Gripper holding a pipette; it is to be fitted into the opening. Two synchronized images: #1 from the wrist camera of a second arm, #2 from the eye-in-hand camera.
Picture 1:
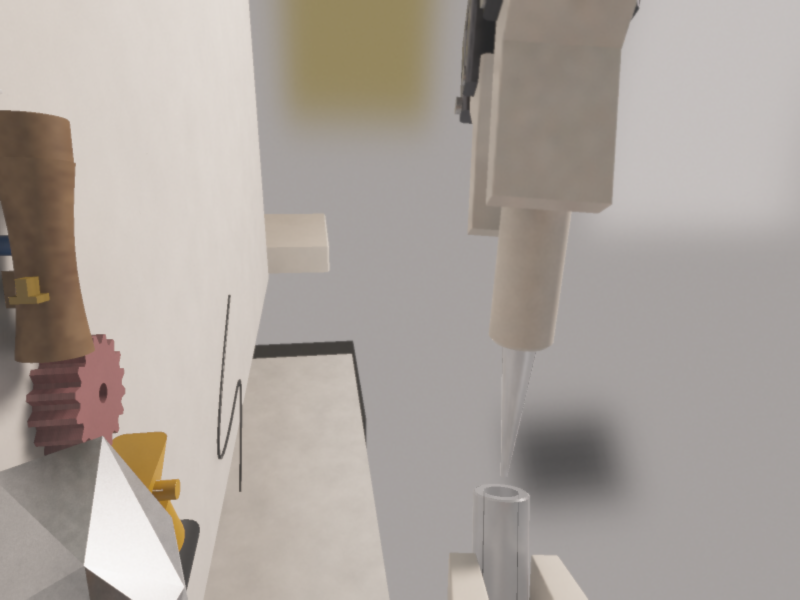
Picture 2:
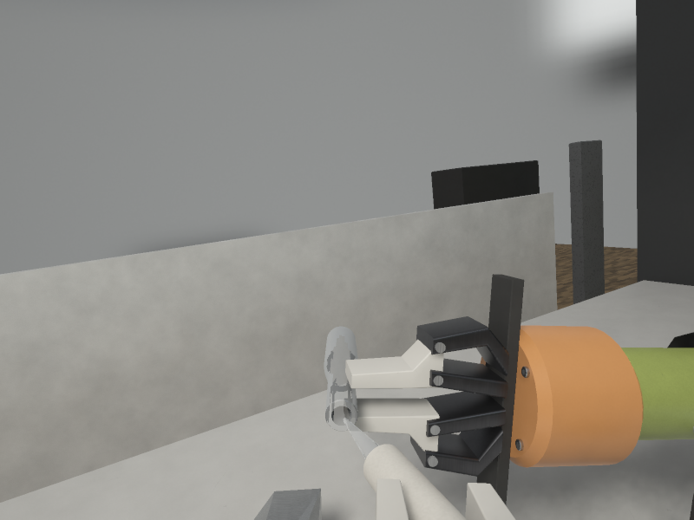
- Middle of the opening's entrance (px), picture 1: [501, 491]
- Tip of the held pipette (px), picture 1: [503, 475]
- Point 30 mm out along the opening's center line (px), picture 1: [502, 369]
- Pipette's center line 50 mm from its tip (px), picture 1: [527, 276]
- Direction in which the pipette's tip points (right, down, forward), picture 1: [-0.05, 0.96, 0.27]
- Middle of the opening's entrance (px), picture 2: [341, 415]
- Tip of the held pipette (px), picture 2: [344, 419]
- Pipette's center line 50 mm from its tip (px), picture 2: [403, 489]
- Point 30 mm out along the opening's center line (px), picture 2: [341, 454]
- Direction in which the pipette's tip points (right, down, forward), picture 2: [-0.36, -0.07, 0.93]
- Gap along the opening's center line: 4.1 mm
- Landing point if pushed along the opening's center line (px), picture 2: [344, 415]
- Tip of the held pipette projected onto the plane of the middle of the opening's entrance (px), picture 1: [503, 493]
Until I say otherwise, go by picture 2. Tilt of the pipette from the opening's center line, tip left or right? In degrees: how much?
Left, 20 deg
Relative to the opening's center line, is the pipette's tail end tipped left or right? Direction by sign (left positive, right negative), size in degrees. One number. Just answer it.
-20
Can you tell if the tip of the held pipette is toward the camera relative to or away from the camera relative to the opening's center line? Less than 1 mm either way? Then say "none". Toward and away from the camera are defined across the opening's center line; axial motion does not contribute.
none
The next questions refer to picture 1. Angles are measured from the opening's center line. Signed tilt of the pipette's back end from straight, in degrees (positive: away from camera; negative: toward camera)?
-19°
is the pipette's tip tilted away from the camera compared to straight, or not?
yes
